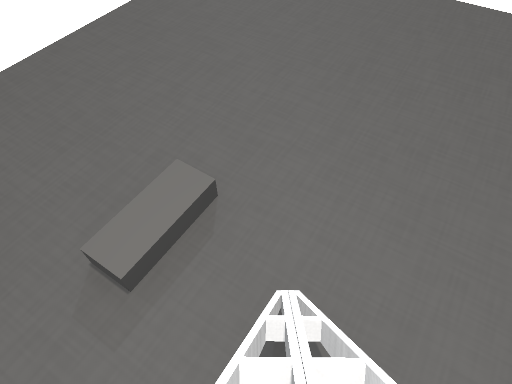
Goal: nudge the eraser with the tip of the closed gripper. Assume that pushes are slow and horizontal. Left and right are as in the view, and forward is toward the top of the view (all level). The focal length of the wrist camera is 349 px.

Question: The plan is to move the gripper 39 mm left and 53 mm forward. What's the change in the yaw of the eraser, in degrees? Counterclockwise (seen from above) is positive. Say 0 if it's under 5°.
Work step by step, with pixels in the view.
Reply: The push goes from [287, 296] to [191, 176].
In the view, it goes mostly up.
The center of mass is at [155, 219].
The push's line passes right of the center of mass.
Pushing up, right of the center of mass, turns it counterclockwise.
Answer: 30
